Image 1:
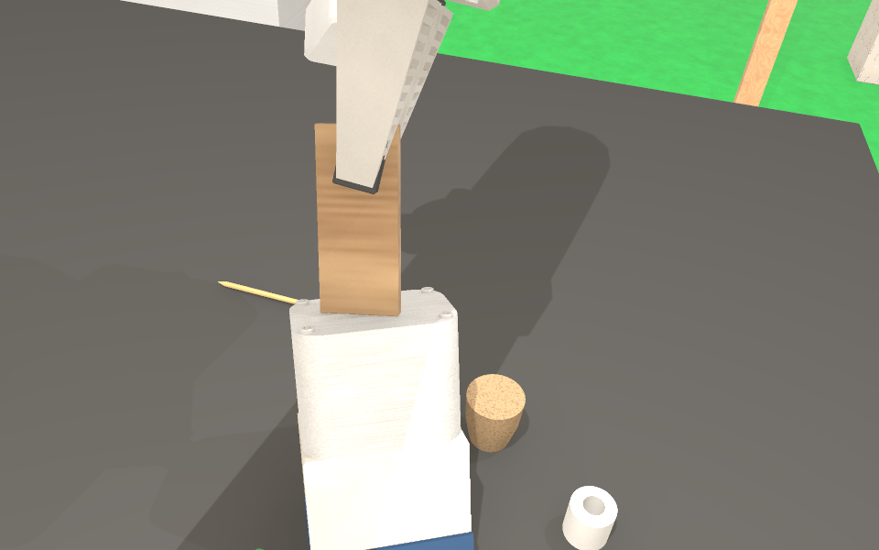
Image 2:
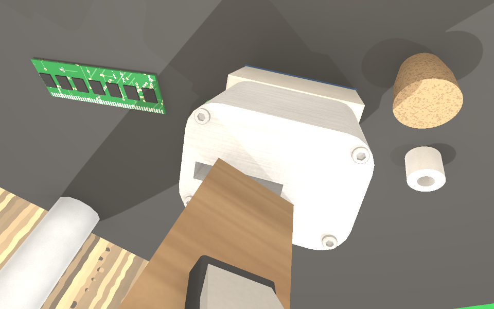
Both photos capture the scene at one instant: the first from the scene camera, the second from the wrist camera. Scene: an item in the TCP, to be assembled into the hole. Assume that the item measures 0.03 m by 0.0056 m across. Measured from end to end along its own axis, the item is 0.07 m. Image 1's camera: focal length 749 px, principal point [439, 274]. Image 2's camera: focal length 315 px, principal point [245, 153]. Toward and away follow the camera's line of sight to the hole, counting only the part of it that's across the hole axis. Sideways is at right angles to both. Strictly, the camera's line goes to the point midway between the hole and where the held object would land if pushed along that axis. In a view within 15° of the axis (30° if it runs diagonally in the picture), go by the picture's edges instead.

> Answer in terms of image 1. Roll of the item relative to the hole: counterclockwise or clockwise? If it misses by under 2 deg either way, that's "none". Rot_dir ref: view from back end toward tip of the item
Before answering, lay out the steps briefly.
Across its tip, its midline runs from [322, 310] to [399, 314]
Matched to the hole, that would run from [320, 314] to [399, 310]
So it's rolled about 21° clockwise
Answer: clockwise
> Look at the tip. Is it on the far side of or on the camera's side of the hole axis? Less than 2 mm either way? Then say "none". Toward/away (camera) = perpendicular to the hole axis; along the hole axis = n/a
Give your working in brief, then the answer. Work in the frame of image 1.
Image 1: tip at [360, 312], hole at [345, 316]
Image 2: tip at [252, 187], hole at [236, 181]
Let g be the gap along the axis, d the offset away from image 1's camera, and s the offset to the right in image 1
s ≈ 5.7 mm
In image 1 it looks 0.9 mm out along the axis: 0.95 g + 0.32 d = 0.9
In image 2 it looks -0.8 mm out along the axis: 0.49 g - 0.86 d - 0.15 s = -0.8
Solving: g = 0.8 mm, d = 0.4 mm
Answer: none
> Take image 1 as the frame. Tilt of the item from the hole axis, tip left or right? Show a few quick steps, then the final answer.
Tip at [360, 312]
30 mm back along its center line: [359, 234]
If it were straight, that would be at [355, 235]
The difference has a component of 3.8 px right
At about 2.72 px/mm, that's 3.8 / 2.72 = 1.4 mm
Its back end leans asin(1.4 / 30) = 3° that way, so its tip points left
Answer: left
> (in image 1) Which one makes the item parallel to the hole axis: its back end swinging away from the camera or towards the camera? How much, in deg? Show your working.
If it were straight, the item would be seen about 72° from end-on
It's seen about 73° from end-on
Its back end leans 73 - 72 = 1° away from the camera, so its tip points towards the camera
Answer: 1 deg towards
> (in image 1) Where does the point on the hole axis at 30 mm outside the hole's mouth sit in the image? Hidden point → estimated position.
[340, 238]
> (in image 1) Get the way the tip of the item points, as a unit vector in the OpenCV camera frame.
[-0.01, 0.97, 0.24]
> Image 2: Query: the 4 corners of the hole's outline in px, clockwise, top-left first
[195, 161], [283, 184], [278, 201], [193, 178]
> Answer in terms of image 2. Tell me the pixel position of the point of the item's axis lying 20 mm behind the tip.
[242, 218]
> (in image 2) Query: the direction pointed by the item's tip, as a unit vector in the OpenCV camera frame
[0.16, -0.35, 0.92]
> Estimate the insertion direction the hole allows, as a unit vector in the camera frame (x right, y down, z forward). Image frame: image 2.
[0.21, -0.35, 0.91]
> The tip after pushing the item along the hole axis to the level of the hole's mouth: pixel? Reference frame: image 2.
[252, 186]
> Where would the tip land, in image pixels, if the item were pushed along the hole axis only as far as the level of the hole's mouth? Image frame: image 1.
[360, 314]
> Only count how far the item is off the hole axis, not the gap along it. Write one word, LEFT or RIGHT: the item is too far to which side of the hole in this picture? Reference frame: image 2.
RIGHT
